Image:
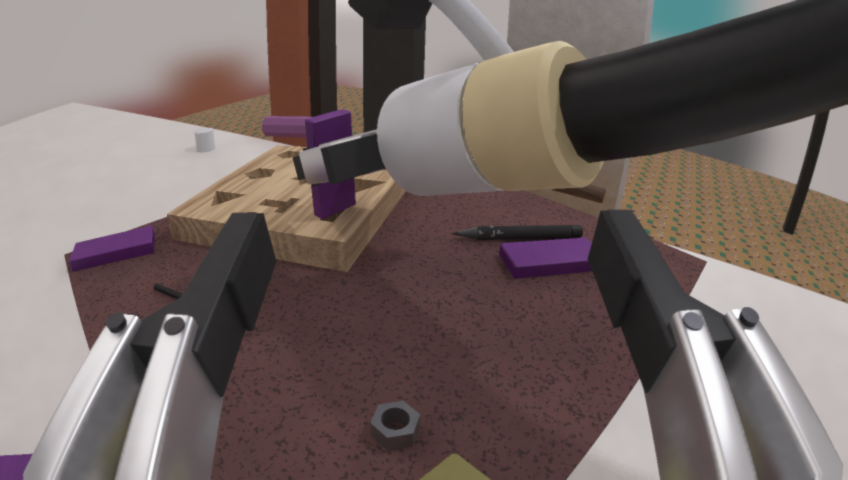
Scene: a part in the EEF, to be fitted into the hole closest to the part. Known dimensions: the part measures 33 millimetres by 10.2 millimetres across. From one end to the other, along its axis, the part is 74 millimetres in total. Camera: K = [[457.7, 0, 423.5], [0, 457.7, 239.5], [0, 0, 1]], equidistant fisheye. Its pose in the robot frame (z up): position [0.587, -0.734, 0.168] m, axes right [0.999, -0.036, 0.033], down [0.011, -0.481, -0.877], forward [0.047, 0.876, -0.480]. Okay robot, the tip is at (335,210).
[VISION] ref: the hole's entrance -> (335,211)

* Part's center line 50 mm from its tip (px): (330,147)
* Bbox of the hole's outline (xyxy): [319, 201, 350, 222]
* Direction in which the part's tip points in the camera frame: [-0.02, 0.85, 0.53]
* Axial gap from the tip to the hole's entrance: 1.1 mm
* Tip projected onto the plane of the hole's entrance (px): (335,211)
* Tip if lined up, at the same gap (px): (335,210)
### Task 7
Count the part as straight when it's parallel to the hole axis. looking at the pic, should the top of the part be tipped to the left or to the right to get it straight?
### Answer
right
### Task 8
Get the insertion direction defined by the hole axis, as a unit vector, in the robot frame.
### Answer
[0.00, 0.00, -1.00]
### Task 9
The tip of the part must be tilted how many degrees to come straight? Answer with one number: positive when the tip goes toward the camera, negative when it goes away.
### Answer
+3°
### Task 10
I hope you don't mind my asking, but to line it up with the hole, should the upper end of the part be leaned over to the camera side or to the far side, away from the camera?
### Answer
Far side
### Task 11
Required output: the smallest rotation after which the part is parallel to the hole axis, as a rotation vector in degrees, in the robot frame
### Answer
[-3, 1, 0]
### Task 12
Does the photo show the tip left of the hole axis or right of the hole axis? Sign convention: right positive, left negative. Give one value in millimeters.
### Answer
0.1
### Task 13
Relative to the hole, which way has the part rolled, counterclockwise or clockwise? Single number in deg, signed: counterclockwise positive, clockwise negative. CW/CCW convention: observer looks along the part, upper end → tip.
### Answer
-29
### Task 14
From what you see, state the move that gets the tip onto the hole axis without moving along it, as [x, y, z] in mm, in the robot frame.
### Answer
[-0.1, 0.0, 0.0]
